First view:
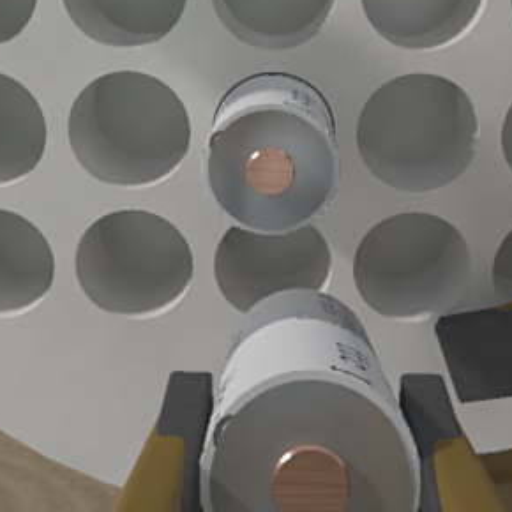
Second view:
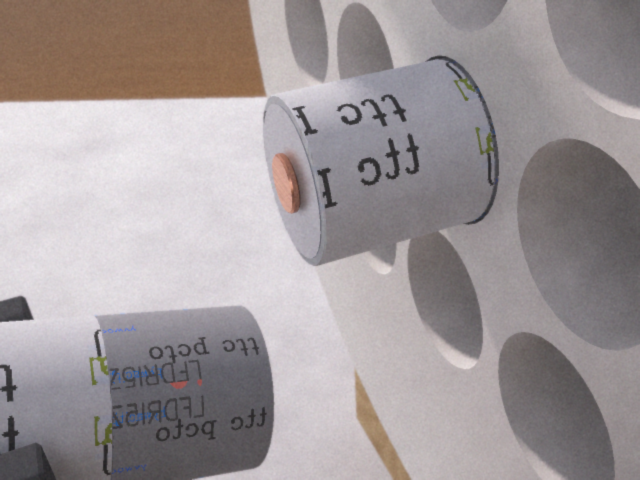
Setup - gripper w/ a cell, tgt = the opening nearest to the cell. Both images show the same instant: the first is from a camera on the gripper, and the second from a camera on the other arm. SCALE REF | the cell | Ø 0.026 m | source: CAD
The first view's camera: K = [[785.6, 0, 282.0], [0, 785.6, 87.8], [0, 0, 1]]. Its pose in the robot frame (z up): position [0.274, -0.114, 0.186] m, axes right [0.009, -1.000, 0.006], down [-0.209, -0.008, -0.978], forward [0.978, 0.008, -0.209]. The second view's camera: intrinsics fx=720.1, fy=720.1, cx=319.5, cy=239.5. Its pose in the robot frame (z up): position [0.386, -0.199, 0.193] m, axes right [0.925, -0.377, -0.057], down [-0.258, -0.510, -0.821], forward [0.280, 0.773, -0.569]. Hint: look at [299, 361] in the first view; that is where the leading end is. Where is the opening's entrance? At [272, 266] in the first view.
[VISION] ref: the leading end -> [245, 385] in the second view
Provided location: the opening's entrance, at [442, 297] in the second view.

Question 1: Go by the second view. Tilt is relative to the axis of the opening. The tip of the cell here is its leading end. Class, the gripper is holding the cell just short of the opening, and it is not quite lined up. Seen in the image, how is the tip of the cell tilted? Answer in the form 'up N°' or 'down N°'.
down 11°
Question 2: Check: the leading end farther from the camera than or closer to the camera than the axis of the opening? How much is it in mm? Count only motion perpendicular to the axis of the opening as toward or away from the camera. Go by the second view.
4.1 mm closer
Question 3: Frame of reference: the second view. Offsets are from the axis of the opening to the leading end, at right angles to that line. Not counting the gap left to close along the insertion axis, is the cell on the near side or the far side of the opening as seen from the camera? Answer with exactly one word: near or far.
near
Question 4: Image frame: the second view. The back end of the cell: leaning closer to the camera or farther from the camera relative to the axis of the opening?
Closer
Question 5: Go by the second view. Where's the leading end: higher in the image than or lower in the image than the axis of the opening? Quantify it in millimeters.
3.9 mm lower
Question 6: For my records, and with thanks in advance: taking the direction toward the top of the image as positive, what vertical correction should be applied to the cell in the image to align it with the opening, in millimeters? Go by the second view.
+3.9 mm
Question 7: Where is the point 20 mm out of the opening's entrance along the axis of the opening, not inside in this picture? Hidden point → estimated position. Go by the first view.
[270, 309]
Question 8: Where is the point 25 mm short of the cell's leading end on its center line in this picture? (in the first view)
[303, 409]
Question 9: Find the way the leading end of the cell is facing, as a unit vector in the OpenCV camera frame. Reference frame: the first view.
[0.00, 0.07, 1.00]
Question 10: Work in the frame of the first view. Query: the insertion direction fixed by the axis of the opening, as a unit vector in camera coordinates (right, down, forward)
[0.01, -0.21, 0.98]
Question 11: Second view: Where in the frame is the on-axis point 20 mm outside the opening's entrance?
[342, 329]
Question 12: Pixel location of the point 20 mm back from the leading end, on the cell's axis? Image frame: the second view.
[119, 400]
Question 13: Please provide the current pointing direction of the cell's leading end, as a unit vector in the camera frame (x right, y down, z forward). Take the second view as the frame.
[0.90, -0.03, 0.43]
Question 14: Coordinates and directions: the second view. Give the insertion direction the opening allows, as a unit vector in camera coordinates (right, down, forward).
[0.92, -0.26, 0.28]
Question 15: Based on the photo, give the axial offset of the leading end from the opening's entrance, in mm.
39.5
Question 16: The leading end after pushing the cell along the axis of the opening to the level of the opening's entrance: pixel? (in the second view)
[458, 315]
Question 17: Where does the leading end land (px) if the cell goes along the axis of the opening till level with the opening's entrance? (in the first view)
[297, 266]
